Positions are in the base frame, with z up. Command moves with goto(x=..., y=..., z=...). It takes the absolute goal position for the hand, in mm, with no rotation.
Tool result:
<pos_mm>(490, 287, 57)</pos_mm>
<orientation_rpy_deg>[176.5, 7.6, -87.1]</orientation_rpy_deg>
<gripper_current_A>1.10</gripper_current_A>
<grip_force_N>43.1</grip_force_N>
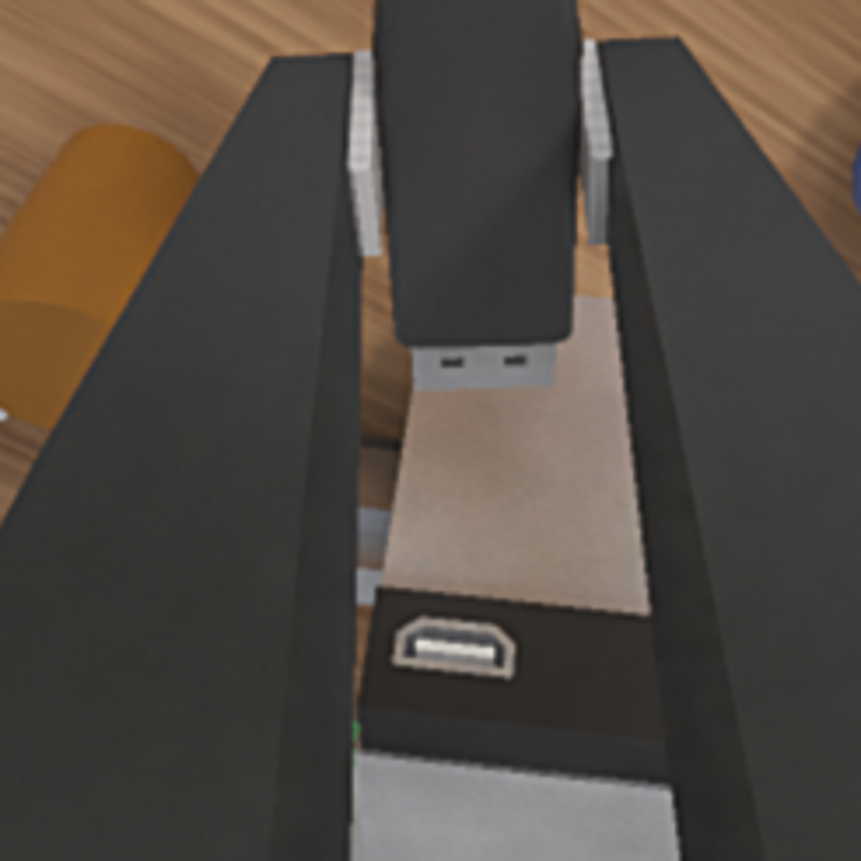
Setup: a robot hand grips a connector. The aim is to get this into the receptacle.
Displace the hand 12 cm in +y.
goto(x=490, y=407, z=57)
